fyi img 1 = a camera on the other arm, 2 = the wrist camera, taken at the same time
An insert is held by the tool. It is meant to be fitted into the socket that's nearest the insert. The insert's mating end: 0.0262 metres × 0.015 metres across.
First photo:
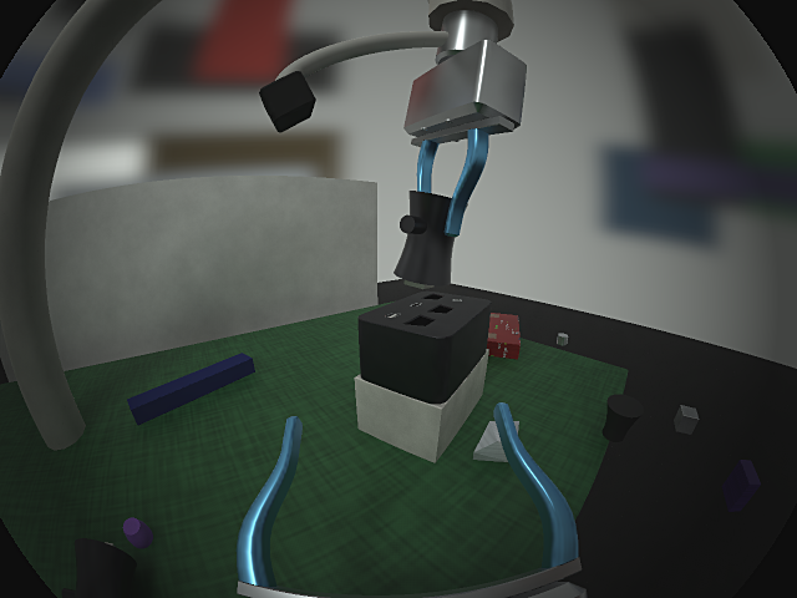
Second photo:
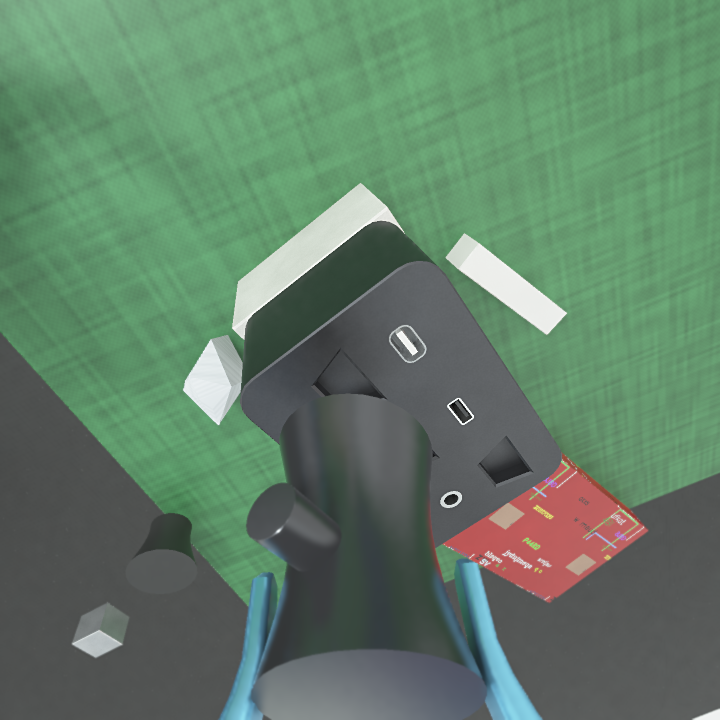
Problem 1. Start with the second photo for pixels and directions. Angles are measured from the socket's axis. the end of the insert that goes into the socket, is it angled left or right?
right

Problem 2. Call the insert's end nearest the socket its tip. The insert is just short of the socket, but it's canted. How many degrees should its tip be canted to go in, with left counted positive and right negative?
+8.8°

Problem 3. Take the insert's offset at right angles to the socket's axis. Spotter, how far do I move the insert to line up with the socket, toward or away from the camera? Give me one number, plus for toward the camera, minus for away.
-1.8 mm

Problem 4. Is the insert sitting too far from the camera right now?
No

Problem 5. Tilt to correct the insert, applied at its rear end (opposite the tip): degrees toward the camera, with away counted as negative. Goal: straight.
6.6°

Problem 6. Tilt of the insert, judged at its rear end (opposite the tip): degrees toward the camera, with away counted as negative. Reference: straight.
-6.6°

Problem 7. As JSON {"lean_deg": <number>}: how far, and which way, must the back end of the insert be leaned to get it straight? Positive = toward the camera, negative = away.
{"lean_deg": 6.6}

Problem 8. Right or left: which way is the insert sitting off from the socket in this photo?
left

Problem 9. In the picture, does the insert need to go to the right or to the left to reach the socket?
It needs to go to the right.

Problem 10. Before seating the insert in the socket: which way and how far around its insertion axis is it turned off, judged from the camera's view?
clockwise 3.0°
